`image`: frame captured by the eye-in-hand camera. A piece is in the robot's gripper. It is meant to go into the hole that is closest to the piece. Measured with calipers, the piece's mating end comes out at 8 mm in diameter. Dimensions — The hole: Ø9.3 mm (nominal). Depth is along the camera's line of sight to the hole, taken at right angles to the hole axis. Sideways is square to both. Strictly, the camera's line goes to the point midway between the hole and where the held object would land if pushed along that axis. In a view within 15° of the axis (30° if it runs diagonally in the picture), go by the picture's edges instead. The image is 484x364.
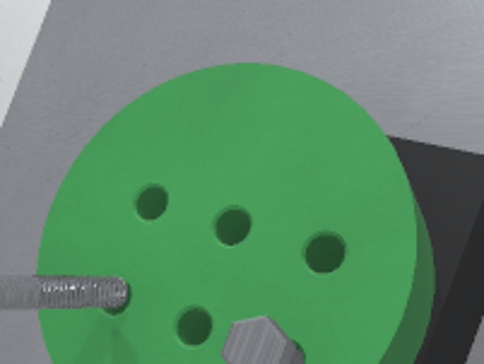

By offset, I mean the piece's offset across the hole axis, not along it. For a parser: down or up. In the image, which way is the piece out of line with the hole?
up

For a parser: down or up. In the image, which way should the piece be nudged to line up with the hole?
down

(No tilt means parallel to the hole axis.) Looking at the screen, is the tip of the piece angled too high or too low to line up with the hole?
Too high

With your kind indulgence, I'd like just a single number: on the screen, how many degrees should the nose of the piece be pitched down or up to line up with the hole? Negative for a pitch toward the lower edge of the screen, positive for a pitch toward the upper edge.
-17°

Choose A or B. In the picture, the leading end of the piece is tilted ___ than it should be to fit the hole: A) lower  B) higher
B

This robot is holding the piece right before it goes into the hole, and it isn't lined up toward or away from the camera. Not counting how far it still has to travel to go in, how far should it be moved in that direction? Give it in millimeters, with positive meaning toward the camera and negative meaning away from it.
-2.6 mm

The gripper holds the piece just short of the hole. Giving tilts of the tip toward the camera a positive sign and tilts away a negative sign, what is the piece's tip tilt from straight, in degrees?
+11°

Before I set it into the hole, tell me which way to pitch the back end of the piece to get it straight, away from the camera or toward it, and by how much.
Toward the camera by 11°

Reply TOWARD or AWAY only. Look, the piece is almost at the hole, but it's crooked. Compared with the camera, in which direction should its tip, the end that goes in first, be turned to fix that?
AWAY
